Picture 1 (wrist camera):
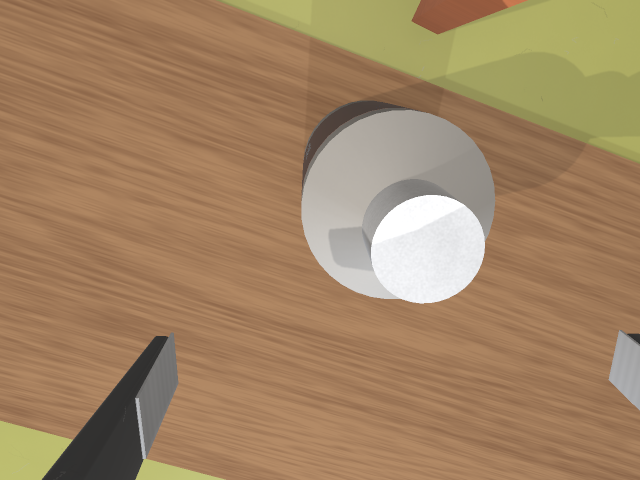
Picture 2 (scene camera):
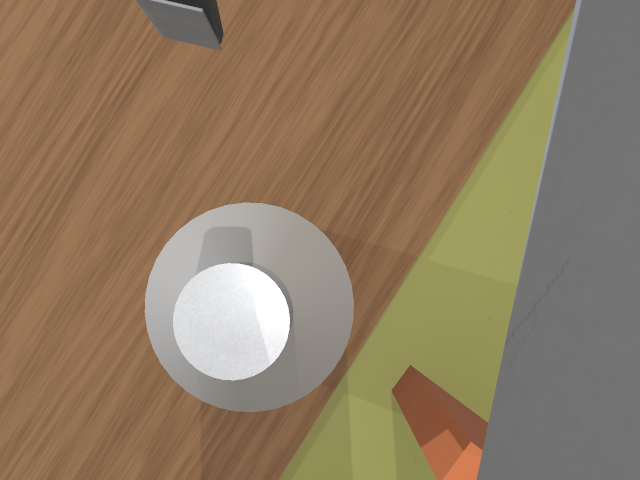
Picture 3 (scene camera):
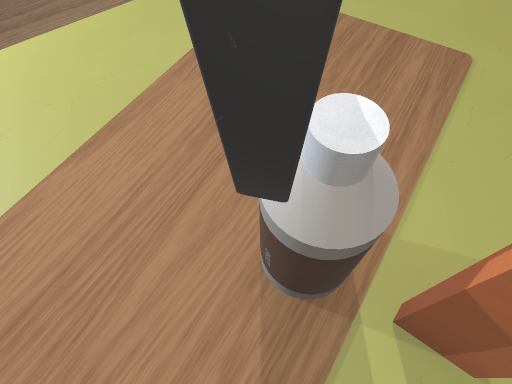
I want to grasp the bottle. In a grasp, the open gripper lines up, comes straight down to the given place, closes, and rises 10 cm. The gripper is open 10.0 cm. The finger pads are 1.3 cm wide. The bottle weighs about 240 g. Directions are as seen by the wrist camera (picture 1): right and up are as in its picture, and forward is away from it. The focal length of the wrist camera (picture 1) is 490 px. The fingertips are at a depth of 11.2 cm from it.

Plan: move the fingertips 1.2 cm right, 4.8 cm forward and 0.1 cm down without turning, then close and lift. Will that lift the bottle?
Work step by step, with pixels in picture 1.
Open fingertips: (258, 324) and (563, 323)
Their height above the table: 10.5 cm
Way in: clear.
Between the pads: nothing. They close 0.7 cm to the side of it.
Answer: No.

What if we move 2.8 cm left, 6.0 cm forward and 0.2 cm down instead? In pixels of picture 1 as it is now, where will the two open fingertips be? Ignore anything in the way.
(145, 321) and (431, 320)
